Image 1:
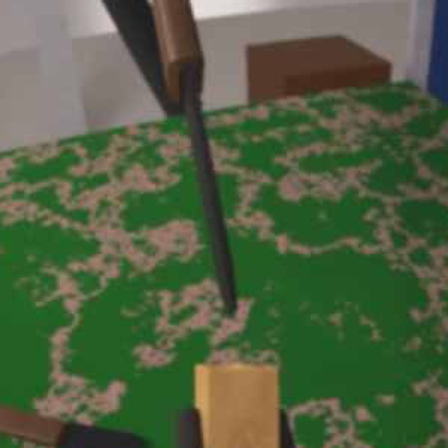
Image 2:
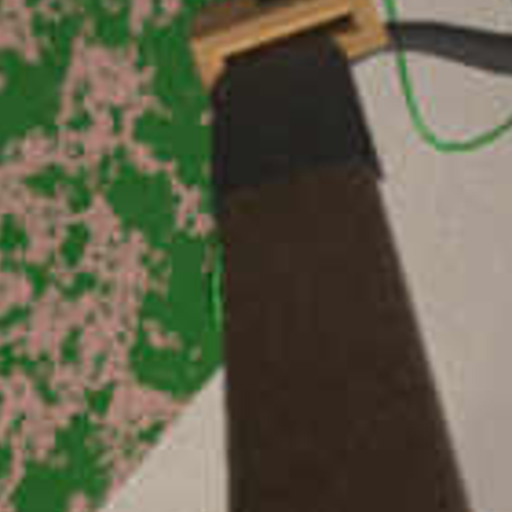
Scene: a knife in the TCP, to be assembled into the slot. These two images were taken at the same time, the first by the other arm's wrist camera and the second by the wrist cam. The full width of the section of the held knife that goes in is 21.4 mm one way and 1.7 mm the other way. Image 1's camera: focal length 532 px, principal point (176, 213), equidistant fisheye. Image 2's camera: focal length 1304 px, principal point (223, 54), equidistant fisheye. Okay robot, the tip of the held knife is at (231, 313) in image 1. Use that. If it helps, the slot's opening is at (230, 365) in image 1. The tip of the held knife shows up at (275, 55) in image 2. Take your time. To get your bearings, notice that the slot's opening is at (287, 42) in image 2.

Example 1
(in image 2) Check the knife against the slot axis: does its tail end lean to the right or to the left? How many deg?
Right, 3°

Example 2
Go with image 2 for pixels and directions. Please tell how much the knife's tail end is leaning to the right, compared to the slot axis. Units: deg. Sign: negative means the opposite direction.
3

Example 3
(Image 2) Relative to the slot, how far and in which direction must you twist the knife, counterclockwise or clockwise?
Twist it 2° counterclockwise.

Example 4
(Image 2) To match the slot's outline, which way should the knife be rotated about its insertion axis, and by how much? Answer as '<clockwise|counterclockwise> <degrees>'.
counterclockwise 2

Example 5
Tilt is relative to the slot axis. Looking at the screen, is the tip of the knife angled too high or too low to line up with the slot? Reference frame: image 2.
Too high

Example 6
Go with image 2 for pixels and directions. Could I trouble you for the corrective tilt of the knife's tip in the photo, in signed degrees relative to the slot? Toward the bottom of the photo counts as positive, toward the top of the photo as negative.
+9°

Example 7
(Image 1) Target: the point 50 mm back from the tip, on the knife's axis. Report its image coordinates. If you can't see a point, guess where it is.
(187, 88)

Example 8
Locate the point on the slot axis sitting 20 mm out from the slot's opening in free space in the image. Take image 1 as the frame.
(229, 263)

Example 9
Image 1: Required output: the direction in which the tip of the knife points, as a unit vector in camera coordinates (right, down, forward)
[0.17, 0.95, -0.25]

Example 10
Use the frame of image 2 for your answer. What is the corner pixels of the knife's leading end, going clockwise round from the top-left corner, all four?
(220, 69), (328, 36), (330, 41), (222, 74)

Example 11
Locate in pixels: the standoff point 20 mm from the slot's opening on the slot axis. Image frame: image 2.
(290, 66)

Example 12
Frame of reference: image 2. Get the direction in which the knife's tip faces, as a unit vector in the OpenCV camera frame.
[-0.02, -0.34, 0.94]

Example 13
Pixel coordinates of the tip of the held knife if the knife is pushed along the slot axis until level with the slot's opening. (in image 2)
(274, 43)

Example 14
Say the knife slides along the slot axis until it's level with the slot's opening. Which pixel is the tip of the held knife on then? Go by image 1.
(232, 365)

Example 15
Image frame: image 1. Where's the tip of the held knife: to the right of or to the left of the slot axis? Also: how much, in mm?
Right, 0.3 mm
